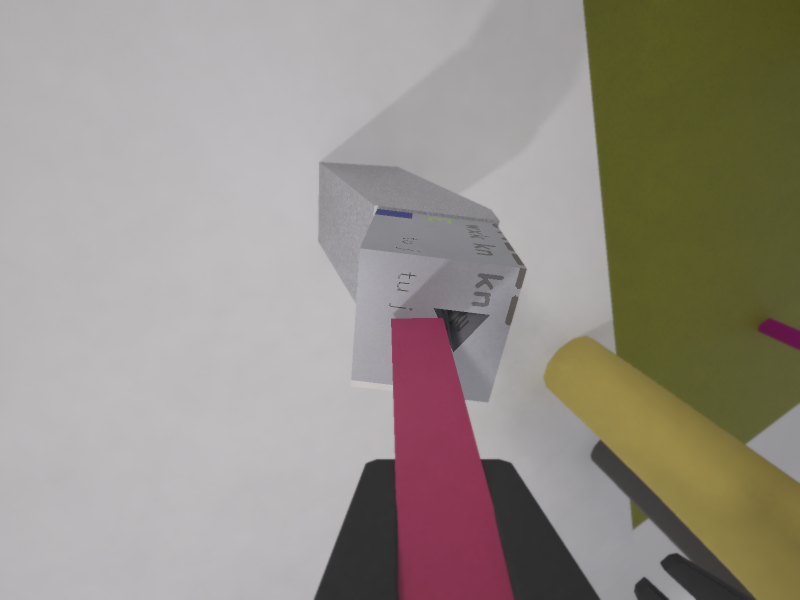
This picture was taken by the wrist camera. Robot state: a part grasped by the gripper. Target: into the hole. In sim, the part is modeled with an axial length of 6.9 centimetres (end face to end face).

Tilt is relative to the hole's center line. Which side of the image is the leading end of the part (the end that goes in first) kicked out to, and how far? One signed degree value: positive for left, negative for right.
5°

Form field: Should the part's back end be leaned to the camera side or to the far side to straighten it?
The back end should be leaned 2° to the camera side.

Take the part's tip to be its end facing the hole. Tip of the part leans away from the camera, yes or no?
No

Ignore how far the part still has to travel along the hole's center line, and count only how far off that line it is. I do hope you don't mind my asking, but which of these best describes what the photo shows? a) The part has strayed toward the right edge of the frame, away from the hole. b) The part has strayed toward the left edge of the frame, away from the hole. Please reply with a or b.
b

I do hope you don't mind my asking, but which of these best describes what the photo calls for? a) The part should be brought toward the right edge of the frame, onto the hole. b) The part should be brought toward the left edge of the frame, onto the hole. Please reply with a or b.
a

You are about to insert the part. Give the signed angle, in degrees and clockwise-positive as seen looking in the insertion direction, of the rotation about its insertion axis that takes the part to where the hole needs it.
+6°

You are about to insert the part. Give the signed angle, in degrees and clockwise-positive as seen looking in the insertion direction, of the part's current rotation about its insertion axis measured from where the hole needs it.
-6°

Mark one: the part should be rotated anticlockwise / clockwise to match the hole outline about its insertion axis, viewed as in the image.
clockwise
